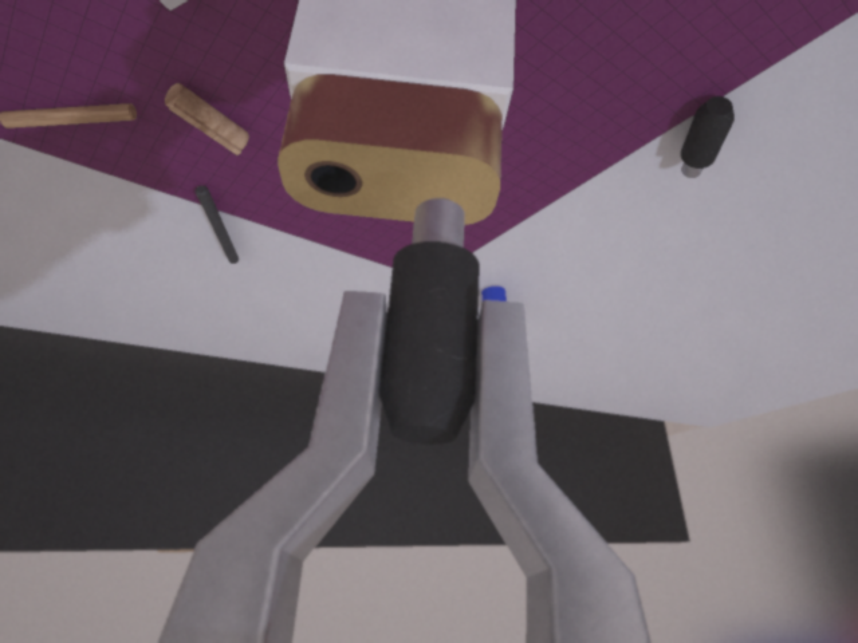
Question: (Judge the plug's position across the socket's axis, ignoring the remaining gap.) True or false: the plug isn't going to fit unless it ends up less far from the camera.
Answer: False
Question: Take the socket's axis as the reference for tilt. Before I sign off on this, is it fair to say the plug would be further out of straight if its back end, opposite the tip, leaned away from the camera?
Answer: No
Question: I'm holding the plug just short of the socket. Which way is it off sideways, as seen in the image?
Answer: Right.
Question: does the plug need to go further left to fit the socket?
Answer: yes
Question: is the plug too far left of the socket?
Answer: no
